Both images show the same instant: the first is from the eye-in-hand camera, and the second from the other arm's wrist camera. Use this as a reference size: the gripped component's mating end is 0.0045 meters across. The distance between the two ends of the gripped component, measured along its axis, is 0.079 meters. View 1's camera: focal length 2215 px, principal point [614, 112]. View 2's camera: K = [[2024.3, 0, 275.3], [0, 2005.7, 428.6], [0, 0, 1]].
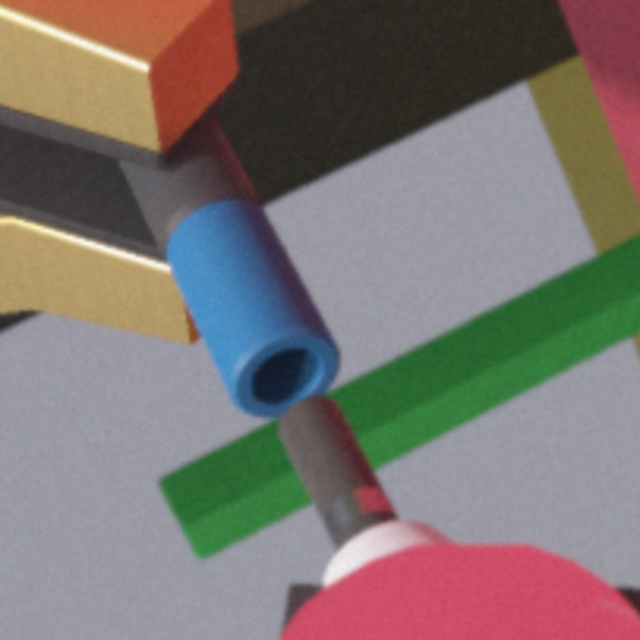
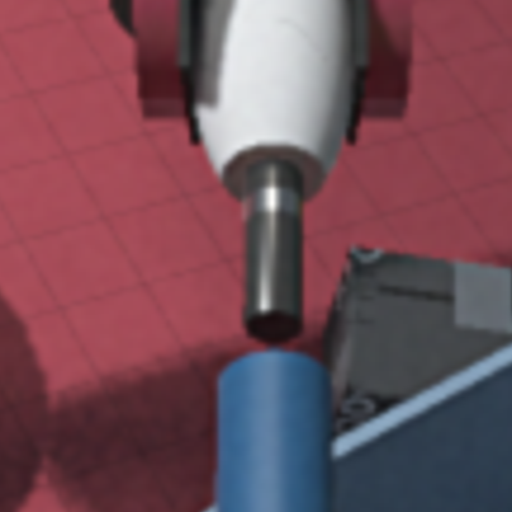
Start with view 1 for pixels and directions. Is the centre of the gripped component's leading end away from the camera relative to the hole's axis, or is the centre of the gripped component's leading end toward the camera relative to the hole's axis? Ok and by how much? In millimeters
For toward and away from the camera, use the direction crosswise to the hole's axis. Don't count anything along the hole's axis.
Toward, 0.2 mm

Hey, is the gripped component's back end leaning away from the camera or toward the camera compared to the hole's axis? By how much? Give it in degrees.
0°

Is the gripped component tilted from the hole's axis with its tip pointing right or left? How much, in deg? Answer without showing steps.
0°
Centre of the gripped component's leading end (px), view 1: [308, 419]
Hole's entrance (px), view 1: [287, 377]
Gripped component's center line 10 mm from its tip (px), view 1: [360, 520]
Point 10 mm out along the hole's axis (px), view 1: [336, 473]
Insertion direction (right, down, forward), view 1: [-0.43, -0.56, 0.71]
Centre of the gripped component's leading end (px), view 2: [273, 327]
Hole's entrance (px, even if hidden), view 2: [275, 380]
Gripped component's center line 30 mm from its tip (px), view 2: [273, 29]
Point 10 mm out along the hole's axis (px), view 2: [275, 269]
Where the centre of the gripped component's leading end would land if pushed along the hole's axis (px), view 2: [273, 379]
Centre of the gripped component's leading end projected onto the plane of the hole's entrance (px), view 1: [286, 375]

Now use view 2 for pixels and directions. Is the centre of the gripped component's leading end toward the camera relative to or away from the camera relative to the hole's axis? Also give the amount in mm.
0.0 mm
